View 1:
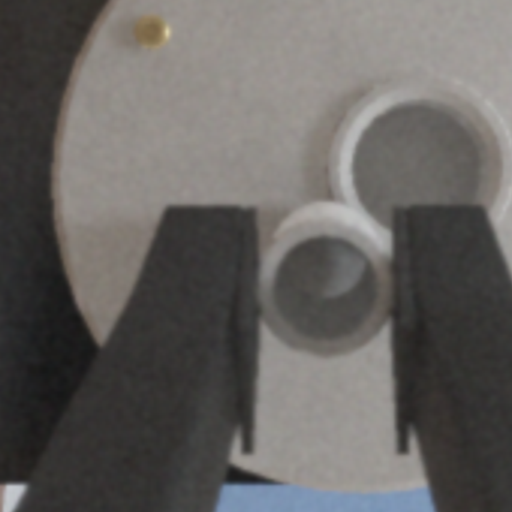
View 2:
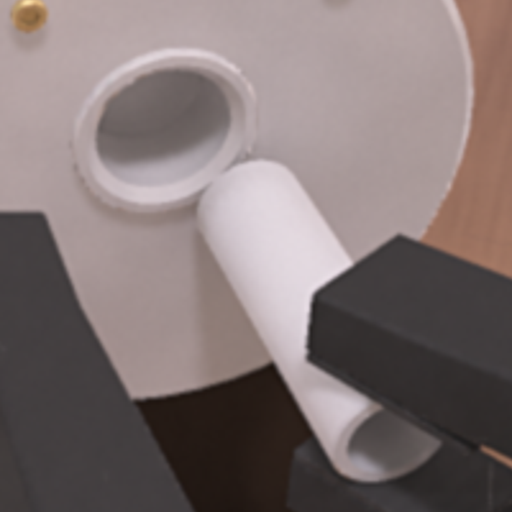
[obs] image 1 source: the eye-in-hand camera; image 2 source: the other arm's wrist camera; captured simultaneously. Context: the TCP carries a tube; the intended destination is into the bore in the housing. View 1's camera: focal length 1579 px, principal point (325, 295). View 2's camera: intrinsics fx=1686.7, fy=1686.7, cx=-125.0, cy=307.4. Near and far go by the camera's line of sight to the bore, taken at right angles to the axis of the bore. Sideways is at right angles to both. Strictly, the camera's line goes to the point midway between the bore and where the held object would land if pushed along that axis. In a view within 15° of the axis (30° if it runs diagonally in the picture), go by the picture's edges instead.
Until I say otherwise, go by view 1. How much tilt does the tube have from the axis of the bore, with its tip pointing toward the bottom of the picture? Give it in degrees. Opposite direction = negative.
-2
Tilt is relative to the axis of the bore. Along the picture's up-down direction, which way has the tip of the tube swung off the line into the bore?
Upward
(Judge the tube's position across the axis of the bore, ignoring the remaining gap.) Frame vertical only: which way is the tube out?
Toward the bottom
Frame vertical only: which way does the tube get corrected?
Toward the top
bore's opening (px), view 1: (421, 168)
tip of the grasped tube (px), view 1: (325, 256)
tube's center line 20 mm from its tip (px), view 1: (325, 267)
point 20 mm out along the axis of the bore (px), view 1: (430, 164)
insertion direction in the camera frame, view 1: [0.00, -0.05, 1.00]
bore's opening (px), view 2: (166, 136)
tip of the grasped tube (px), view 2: (247, 204)
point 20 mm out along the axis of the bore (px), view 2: (209, 221)
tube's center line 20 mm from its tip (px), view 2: (300, 289)
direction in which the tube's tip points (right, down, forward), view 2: [-0.18, -0.61, 0.77]
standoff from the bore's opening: 0.9 mm
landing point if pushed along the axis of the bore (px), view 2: (245, 201)
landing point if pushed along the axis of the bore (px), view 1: (325, 256)
